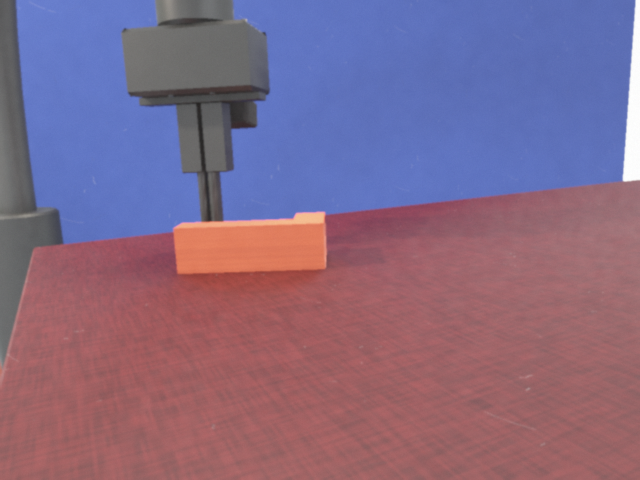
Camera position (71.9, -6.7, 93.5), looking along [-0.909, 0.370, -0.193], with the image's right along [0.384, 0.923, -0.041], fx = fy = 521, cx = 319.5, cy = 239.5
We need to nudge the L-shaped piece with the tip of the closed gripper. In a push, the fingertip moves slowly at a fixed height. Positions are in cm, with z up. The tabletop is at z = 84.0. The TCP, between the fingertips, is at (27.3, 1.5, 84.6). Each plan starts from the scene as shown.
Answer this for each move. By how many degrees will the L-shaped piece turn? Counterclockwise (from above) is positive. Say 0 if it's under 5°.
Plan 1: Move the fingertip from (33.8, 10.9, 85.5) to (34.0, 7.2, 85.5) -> 0
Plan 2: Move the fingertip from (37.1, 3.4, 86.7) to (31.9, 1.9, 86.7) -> -29
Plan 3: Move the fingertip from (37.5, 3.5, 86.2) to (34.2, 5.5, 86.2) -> 24
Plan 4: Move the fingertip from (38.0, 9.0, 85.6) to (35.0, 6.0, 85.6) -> 0
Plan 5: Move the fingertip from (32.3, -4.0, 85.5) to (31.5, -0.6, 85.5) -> -10
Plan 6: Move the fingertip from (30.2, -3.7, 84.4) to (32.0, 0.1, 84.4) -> 0
